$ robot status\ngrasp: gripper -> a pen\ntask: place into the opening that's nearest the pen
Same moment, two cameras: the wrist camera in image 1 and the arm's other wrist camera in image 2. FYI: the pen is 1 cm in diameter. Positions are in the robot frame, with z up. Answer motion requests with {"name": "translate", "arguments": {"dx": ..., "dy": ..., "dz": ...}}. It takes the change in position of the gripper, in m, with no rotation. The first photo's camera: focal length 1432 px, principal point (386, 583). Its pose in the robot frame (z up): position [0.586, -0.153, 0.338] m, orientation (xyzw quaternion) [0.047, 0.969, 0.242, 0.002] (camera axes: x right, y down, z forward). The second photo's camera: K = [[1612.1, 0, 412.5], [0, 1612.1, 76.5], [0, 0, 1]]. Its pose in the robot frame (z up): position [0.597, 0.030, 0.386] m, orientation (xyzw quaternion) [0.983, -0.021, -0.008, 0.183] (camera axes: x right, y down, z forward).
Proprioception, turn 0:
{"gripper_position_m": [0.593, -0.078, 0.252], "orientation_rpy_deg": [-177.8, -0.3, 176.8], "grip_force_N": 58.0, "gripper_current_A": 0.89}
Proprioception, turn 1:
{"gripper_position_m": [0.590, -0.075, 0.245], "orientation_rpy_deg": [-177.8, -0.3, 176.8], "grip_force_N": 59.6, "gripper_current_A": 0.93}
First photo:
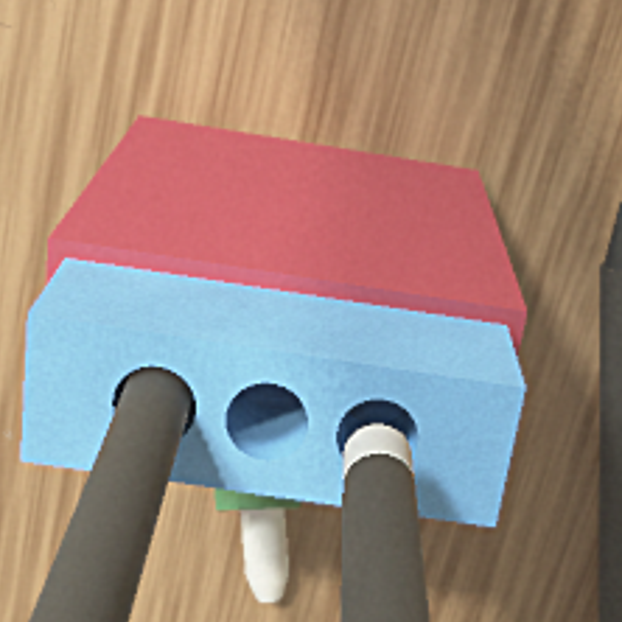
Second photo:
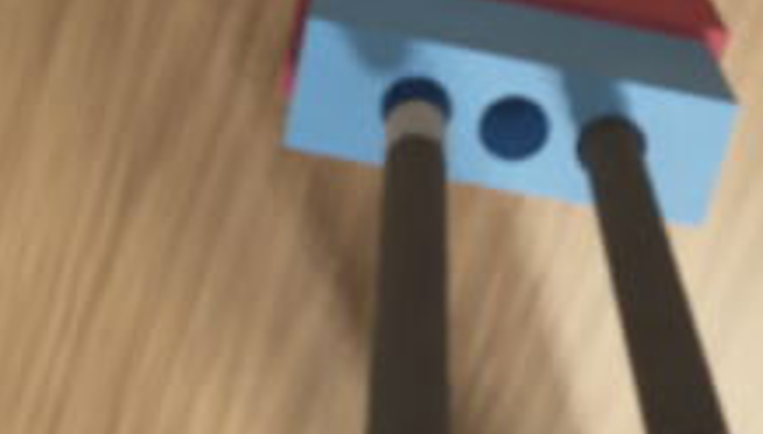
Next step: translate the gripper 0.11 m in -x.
{"name": "translate", "arguments": {"dx": -0.110, "dy": 0.000, "dz": 0.000}}
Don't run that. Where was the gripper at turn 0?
[0.593, -0.078, 0.252]
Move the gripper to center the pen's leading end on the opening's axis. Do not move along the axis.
{"name": "translate", "arguments": {"dx": 0.000, "dy": 0.000, "dz": 0.000}}
